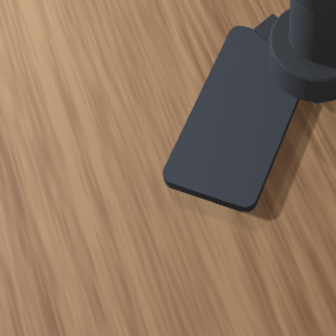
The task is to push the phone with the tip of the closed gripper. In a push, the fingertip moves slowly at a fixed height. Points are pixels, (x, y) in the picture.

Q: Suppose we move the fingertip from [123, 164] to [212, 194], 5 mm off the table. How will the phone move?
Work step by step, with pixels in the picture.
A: In the picture, it goes mostly right.
The center of mass is at [242, 113].
The push's line passes below the center of mass.
Pushing right, below the center of mass, turns it counterclockwise.
Answer: It slides, and turns counterclockwise by about 20° (seen from above).
